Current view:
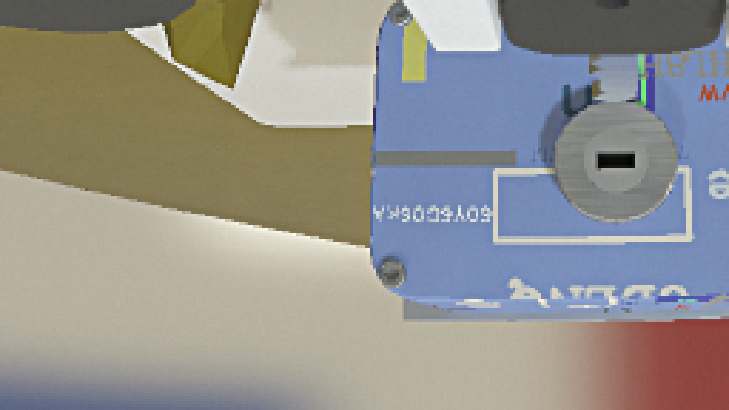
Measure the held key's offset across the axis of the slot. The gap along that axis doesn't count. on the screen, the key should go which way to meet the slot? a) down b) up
a
